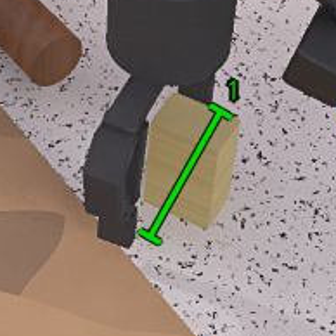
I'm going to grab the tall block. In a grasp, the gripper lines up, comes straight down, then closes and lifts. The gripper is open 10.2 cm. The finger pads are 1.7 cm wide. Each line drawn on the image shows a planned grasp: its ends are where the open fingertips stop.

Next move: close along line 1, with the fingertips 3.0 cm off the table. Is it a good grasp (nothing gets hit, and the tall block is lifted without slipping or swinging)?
Yes
